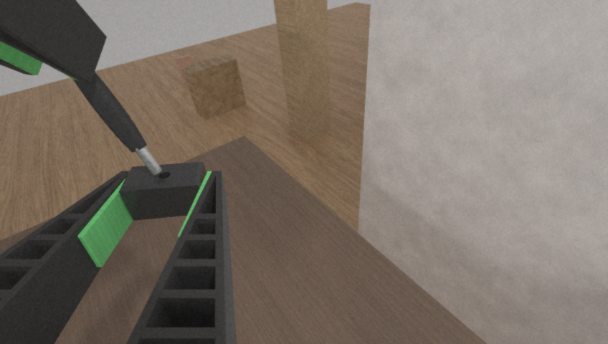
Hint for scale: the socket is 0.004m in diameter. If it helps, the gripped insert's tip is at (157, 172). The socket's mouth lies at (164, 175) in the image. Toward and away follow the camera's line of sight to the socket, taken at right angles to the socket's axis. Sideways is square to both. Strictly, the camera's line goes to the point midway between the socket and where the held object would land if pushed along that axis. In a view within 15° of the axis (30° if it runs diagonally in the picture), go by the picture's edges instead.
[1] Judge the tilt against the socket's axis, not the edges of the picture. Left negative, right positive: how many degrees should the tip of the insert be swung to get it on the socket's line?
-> -15°
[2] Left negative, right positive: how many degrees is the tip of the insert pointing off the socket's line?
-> 15°
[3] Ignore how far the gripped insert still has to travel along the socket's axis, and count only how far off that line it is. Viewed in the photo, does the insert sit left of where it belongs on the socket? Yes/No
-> Yes
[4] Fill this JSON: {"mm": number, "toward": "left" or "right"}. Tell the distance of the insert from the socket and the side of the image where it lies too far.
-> {"mm": 1.8, "toward": "left"}
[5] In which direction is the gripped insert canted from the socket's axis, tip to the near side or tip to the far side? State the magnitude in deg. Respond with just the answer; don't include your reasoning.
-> 19° to the near side
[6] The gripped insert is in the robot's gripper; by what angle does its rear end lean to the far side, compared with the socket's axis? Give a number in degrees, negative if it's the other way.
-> 19
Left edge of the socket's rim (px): (158, 177)
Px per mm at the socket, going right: 3.0
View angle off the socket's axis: 55°
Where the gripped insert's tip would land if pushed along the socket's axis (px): (159, 176)
